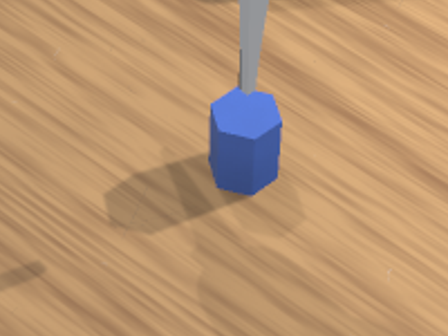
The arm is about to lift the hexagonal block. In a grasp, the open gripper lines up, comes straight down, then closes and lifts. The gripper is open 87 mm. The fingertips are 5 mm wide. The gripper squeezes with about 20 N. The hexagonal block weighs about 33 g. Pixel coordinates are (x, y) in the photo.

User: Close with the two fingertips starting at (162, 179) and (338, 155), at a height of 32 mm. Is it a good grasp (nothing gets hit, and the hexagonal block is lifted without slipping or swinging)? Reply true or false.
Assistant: false
